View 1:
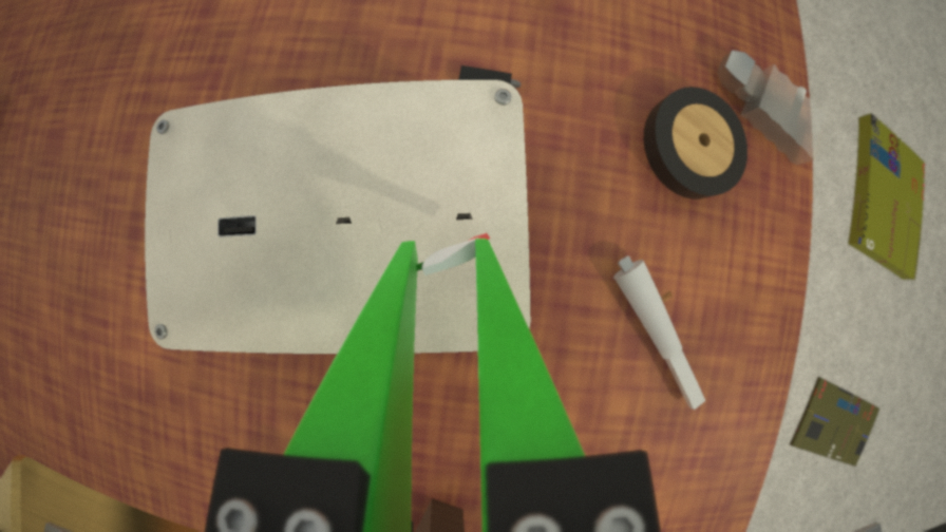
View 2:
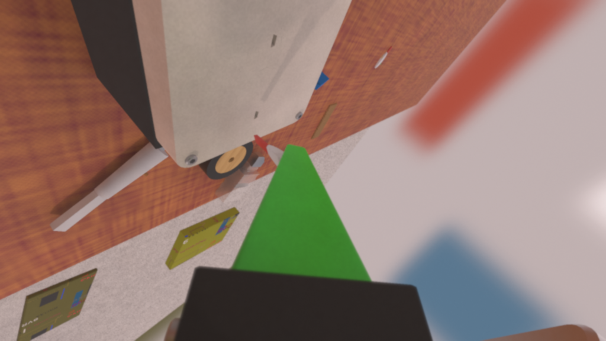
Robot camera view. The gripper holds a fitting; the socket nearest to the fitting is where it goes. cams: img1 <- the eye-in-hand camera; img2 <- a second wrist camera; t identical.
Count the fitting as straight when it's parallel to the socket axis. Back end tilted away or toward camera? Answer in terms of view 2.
toward
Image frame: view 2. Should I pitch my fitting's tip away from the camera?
No.
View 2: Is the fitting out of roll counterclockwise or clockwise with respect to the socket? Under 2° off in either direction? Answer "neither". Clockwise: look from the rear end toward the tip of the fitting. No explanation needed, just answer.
counterclockwise
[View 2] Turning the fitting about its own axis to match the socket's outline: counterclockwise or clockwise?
clockwise
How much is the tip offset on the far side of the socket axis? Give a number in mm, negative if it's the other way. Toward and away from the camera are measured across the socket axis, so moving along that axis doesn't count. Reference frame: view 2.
-1.1
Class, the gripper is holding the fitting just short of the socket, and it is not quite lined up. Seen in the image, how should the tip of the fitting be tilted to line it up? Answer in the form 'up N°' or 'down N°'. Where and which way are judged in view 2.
up 3°
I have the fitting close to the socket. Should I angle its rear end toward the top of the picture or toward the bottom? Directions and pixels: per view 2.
Bottom
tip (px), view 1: [481, 237]
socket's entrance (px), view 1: [464, 216]
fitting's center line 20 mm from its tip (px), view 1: [459, 251]
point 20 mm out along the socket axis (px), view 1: [467, 207]
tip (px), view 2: [256, 138]
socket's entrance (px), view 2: [256, 115]
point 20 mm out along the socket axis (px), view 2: [286, 144]
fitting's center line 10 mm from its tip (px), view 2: [268, 149]
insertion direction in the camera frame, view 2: [-0.69, -0.68, 0.25]
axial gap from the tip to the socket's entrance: 8.5 mm
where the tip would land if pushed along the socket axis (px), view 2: [243, 125]
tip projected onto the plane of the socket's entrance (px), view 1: [479, 239]
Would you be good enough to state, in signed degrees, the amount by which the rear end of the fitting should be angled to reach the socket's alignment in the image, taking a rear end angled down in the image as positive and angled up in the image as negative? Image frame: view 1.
-12°
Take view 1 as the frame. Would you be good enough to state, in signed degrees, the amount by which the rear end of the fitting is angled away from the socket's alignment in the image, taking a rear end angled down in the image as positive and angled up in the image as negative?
+12°
